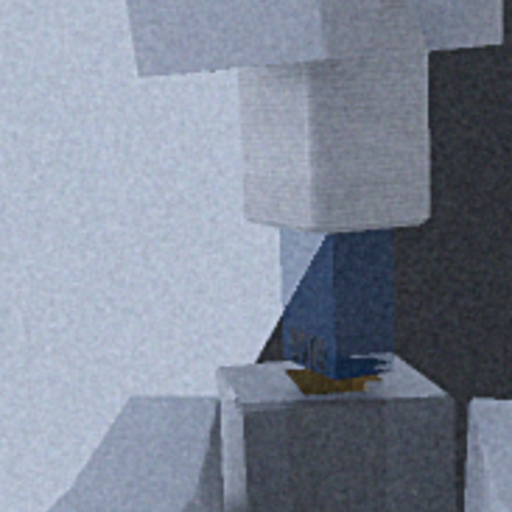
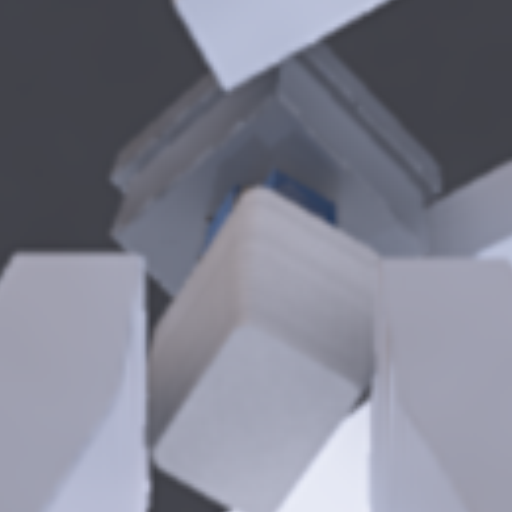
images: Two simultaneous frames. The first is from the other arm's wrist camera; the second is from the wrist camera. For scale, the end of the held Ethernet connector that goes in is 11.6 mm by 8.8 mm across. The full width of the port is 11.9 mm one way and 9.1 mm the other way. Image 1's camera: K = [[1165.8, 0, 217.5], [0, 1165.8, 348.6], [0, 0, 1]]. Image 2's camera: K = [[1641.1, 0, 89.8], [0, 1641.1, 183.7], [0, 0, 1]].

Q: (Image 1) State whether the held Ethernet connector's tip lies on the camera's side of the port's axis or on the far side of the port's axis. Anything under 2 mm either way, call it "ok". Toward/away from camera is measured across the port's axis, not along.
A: ok

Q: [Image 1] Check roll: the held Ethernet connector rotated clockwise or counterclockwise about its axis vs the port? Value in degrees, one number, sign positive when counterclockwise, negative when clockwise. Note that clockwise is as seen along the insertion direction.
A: 16

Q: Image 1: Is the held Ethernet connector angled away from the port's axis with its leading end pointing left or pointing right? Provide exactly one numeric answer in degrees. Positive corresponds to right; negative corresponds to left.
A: 0

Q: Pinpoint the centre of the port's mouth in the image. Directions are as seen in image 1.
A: (325, 379)

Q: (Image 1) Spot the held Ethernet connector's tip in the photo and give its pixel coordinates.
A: (337, 366)

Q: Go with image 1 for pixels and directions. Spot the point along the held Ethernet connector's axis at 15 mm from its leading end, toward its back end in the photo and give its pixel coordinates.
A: (333, 222)

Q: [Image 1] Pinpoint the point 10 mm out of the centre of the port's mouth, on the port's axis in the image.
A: (322, 286)

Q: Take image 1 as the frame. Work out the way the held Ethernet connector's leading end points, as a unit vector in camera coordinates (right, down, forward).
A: [0.05, 0.98, 0.21]

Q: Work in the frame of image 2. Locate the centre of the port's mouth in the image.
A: (268, 244)

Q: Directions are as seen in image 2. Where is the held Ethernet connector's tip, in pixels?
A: (272, 234)

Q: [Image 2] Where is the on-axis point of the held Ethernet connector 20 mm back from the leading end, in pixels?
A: (263, 324)

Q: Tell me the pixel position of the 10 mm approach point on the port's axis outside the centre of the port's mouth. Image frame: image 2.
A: (263, 287)

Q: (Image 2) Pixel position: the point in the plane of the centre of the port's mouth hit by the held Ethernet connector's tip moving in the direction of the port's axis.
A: (273, 227)

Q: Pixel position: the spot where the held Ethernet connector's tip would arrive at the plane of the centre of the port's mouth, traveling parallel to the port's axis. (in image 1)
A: (337, 382)

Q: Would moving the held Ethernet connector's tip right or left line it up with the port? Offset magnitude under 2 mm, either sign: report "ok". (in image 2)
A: ok
